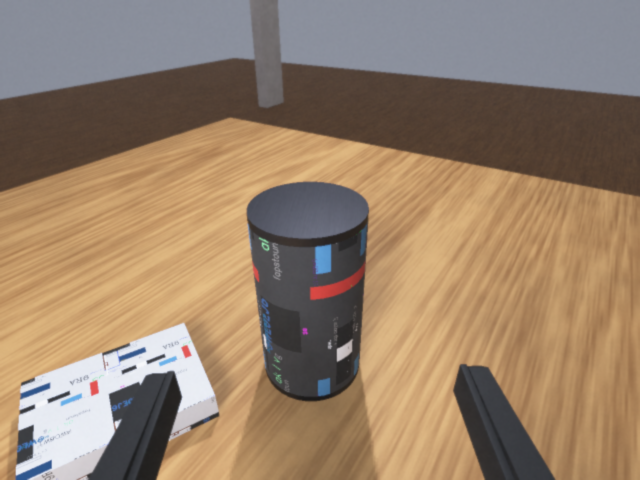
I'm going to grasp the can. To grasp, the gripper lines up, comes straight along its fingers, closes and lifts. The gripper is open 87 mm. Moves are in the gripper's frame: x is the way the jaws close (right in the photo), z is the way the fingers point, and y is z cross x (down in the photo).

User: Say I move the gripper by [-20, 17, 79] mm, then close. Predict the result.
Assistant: A finger catches its edge, and pushes it aside.

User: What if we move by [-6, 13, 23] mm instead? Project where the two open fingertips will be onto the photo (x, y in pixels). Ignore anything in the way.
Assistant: [187, 355] and [415, 350]

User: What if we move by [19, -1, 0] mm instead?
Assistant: [238, 380] and [515, 374]

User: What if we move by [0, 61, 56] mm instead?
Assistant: [233, 370] and [401, 366]

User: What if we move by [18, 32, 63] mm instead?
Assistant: [264, 317] and [440, 313]

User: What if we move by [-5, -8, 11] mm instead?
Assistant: [168, 338] and [433, 332]

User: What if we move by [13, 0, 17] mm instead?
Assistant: [229, 341] and [476, 336]

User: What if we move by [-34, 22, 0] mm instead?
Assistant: [91, 428] and [346, 421]
